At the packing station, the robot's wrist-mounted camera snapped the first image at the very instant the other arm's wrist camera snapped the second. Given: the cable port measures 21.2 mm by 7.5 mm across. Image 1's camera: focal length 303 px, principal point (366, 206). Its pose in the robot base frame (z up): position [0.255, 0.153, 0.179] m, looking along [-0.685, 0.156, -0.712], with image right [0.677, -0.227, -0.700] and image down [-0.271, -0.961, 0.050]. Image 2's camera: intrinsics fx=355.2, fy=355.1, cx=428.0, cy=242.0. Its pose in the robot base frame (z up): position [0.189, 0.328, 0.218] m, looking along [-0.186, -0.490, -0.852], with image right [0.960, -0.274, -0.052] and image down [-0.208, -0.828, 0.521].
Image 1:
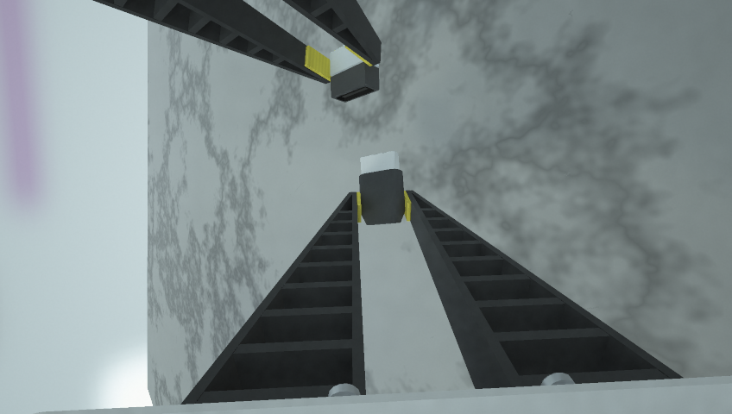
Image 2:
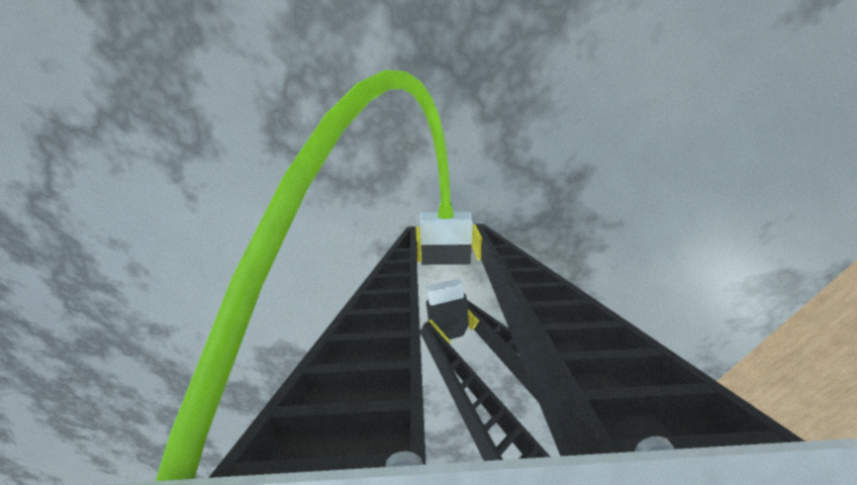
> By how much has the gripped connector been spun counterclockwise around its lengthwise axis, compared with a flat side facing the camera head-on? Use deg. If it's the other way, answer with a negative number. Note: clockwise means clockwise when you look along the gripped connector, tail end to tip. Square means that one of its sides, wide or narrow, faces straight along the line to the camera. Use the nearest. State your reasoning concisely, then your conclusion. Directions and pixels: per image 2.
Across its tip, its midline runs from (427, 288) to (461, 280)
Square to the camera, that would run from (426, 286) to (462, 282)
So it's rolled about 13° clockwise
Answer: -13
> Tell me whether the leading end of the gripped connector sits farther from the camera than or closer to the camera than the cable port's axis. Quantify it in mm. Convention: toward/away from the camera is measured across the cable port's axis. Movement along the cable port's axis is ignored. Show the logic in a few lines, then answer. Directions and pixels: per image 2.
Image 2: tip at (444, 284), cable port at (445, 259)
Image 1: tip at (379, 155), cable port at (354, 94)
Let g be the gap along the axis, d the offset away from image 2's camera, and s the offset to the right in image 2
s ≈ -0.6 mm
In image 2 it looks 14.6 mm out along the axis: 0.84 g - 0.54 d = 14.6
In image 1 it looks 31.4 mm out along the axis: 0.94 g + 0.24 d - 0.25 s = 31.4
Solving: g = 28.7 mm, d = 17.7 mm
Answer: Farther, 17.7 mm
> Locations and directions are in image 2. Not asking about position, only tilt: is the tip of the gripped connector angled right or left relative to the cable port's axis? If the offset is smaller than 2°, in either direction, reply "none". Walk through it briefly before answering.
Tip at (444, 284)
30 mm back along its center line: (449, 325)
If it were straight, that would be at (444, 323)
The difference has a component of 4.6 px right
At about 1.62 px/mm, that's 4.6 / 1.62 = 2.8 mm
Its tail end leans asin(2.8 / 30) = 5° that way, so its tip points left
Answer: Left
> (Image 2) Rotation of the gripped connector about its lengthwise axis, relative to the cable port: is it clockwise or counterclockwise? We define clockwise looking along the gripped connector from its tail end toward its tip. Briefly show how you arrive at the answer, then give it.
Across its tip, its midline runs from (427, 288) to (461, 280)
Matched to the cable port, that would run from (426, 286) to (462, 283)
So it's rolled about 15° clockwise
Answer: Clockwise
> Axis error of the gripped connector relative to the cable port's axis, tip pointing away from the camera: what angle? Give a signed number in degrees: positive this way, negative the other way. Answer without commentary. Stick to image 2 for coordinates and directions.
+3
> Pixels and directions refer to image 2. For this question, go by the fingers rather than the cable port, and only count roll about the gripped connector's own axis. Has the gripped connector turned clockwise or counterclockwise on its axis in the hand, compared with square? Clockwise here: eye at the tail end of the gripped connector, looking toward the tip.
Counterclockwise
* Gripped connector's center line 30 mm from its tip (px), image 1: (382, 210)
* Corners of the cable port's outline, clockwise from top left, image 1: (334, 98), (365, 86), (375, 90), (345, 101)
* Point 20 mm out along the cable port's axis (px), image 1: (355, 134)
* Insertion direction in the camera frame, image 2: [-0.02, -0.87, -0.50]
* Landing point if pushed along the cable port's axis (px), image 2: (444, 241)
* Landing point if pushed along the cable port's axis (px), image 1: (377, 102)
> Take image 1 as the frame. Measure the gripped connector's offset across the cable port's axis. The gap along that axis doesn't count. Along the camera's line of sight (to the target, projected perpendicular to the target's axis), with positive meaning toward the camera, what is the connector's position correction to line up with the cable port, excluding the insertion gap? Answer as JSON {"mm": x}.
{"mm": 13.4}
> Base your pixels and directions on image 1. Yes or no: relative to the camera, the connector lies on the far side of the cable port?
Yes
